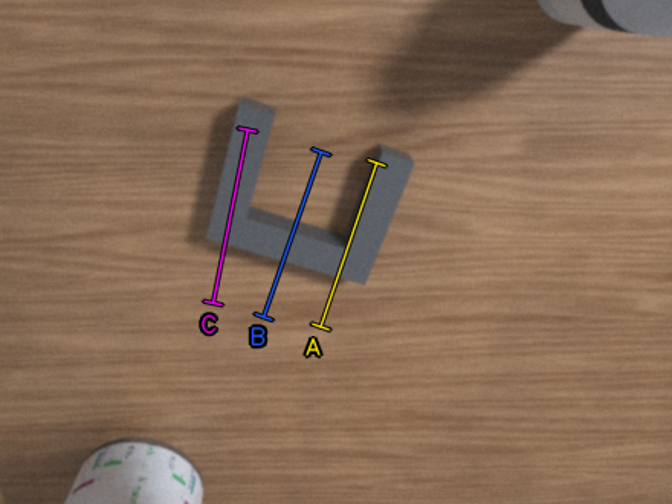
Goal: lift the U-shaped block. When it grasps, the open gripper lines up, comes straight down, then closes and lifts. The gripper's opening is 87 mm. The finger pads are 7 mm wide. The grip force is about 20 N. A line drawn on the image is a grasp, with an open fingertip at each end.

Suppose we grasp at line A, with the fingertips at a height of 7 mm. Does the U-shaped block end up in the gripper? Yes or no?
No
